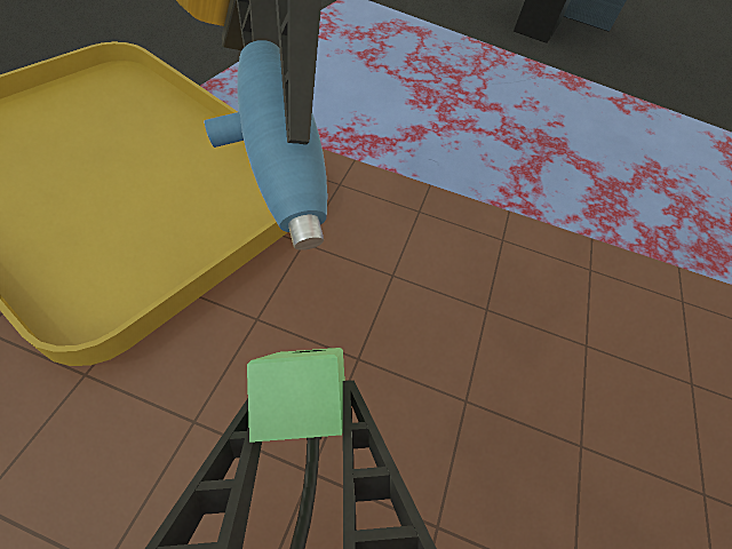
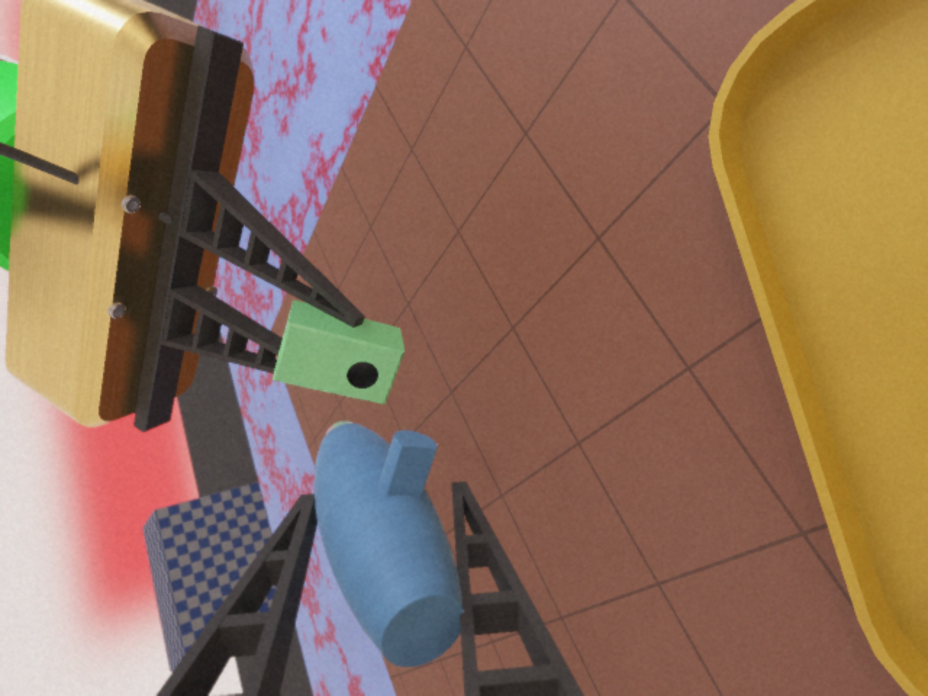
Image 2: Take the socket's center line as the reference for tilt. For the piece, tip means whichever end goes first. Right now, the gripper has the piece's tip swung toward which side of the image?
Left
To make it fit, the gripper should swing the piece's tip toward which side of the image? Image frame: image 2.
Right
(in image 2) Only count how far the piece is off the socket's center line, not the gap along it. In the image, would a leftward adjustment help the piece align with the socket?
No
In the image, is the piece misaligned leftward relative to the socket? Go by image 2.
Yes
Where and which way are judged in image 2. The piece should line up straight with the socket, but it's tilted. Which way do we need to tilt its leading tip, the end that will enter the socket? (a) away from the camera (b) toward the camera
b
